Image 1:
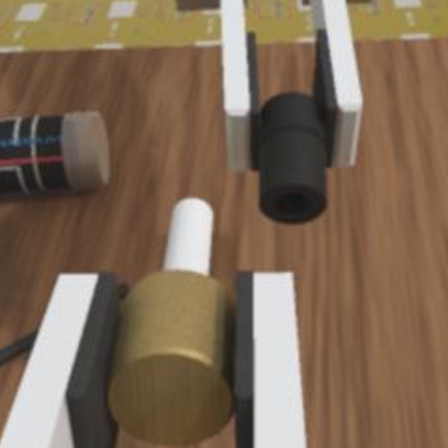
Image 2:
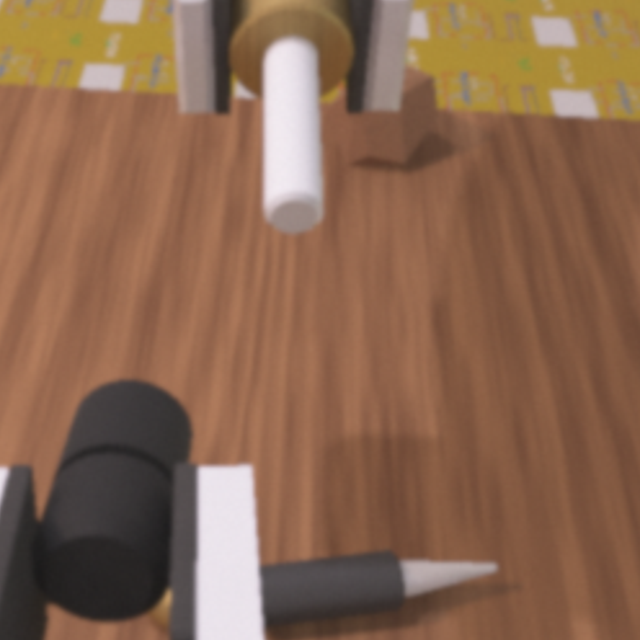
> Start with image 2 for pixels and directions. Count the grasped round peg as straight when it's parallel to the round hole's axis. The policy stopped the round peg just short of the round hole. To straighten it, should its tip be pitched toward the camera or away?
Its tip should be pitched toward the camera.

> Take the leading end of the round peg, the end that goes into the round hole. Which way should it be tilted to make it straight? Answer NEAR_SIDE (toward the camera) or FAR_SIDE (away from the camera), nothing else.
NEAR_SIDE

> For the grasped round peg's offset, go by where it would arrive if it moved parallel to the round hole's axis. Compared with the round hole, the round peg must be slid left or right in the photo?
Left

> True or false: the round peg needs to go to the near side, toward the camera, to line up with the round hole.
False

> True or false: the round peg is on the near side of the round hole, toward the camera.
True

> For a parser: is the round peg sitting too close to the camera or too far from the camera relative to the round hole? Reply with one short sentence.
It is too close to the camera.

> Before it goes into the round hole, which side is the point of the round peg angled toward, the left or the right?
It's angled toward the right.

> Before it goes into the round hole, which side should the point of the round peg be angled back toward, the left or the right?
It should be angled back toward the left.

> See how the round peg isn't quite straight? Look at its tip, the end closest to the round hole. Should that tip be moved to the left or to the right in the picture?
Left
